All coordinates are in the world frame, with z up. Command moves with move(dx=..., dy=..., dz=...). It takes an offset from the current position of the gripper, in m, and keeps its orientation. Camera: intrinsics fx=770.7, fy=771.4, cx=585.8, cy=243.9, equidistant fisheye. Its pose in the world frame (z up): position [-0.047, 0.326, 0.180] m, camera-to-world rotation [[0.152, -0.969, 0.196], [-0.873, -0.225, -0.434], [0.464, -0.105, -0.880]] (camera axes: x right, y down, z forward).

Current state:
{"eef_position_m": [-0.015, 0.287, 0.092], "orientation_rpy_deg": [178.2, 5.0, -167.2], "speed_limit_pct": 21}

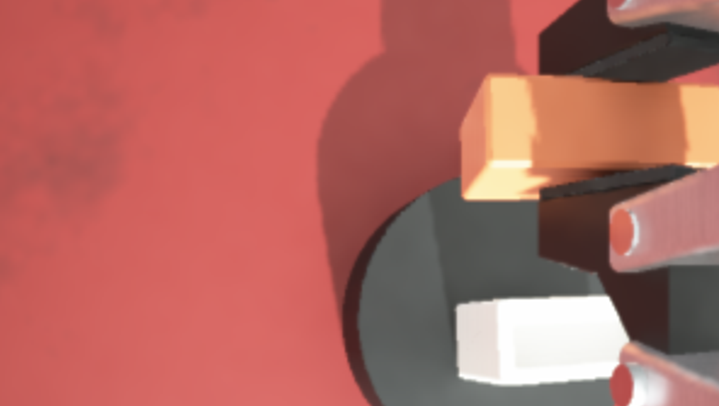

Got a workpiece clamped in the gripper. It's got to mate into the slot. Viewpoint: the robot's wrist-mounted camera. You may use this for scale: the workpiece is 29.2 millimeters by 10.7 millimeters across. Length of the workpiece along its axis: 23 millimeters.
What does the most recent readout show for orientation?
[178.2, 5.0, -167.2]

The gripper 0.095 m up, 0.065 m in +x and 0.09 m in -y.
move(dx=0.065, dy=-0.090, dz=0.095)

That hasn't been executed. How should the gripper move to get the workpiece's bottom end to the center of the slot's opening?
move(dx=-0.020, dy=-0.030, dz=-0.045)
